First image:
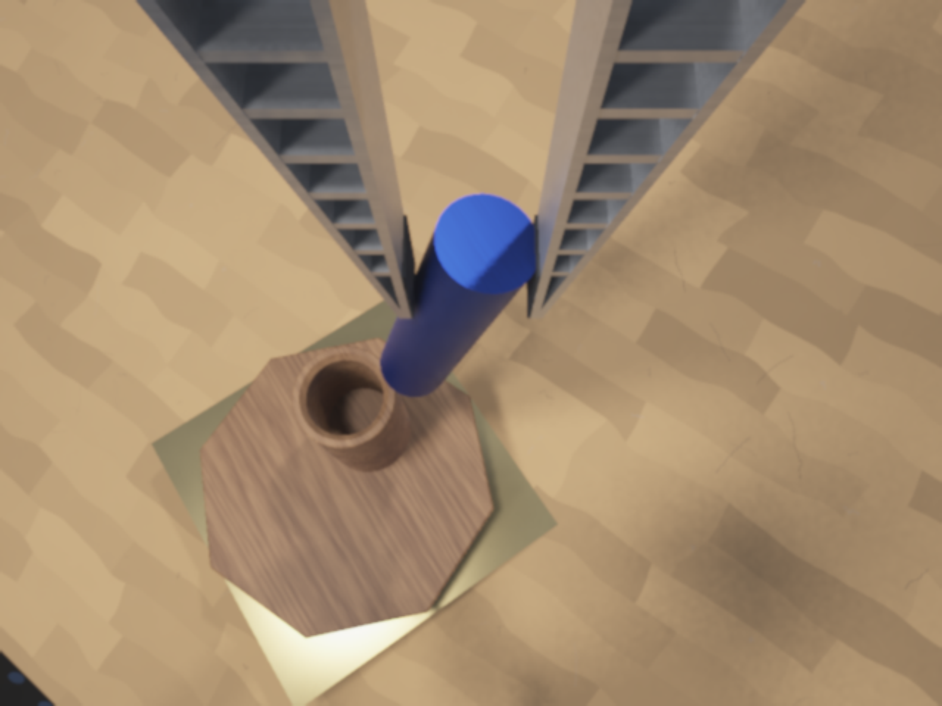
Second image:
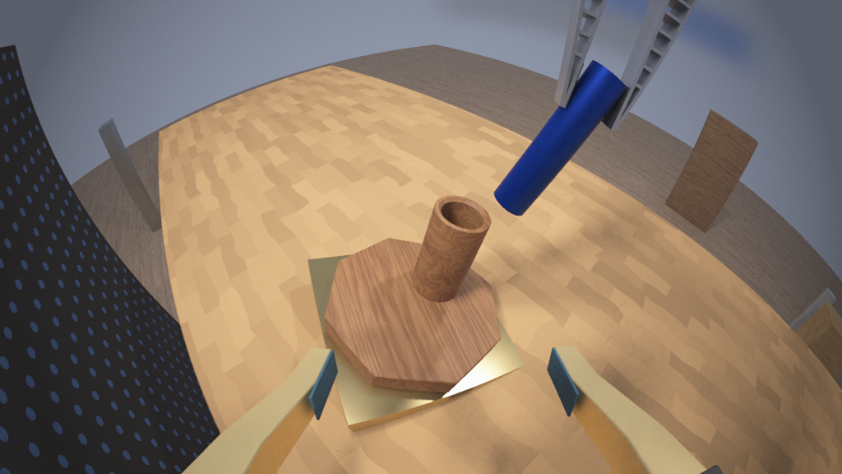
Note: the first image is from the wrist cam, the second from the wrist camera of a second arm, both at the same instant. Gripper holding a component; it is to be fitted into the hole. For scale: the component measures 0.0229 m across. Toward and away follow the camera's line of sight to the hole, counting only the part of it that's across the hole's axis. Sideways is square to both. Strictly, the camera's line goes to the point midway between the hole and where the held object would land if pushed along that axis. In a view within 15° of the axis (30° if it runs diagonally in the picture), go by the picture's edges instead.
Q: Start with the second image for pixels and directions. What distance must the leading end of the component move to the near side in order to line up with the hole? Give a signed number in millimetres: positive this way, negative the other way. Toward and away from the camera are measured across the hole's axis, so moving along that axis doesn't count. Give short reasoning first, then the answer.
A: The second image: tip at (508, 202), hole at (463, 212)
The first image: tip at (413, 364), hole at (343, 395)
Let g be the gap along the axis, d the offset away from the second image's camera, and s the offset to the right in the second image
s ≈ 23.1 mm
In the second image it looks 16.1 mm out along the axis: 0.84 g + 0.54 d - 0.04 s = 16.1
In the first image it looks 24.9 mm across the axis (right is positive): 0.76 d + 0.65 s = 24.9
Solving: g = 11.9 mm, d = 13.0 mm
Answer: 13.0
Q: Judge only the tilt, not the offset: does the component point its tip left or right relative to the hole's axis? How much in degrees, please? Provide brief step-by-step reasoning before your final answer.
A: Tip at (508, 202)
50 mm back along its center line: (559, 139)
If it were straight, that would be at (541, 129)
The difference has a component of 20.8 px right
At about 1.81 px/mm, that's 20.8 / 1.81 = 11.5 mm
Its rear end leans asin(11.5 / 50) = 13° that way, so its tip points left
Answer: left, 13°
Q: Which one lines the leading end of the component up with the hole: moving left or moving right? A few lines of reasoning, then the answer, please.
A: Tip at (508, 202), hole at (463, 212)
Gap along the axis ≈ 12.0 mm
Pushed straight in, it lands at (501, 217)
Its miss has a component of 37.3 px right
Scale that way ≈ 1.61 px/mm
Offset = 37.3 / 1.61 = 23.2 mm
Answer: left
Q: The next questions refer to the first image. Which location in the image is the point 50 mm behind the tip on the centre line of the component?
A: (443, 315)
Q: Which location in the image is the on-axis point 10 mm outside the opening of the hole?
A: (338, 389)
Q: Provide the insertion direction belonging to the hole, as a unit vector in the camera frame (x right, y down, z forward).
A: [0.00, 0.30, 0.95]
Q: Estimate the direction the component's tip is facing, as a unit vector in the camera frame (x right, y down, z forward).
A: [-0.23, 0.29, 0.93]
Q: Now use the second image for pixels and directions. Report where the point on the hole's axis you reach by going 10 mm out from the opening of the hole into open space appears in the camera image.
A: (468, 199)
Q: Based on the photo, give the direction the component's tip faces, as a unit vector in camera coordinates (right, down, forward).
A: [-0.44, 0.64, 0.63]
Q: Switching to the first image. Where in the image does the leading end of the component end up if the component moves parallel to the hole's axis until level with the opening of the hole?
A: (416, 373)
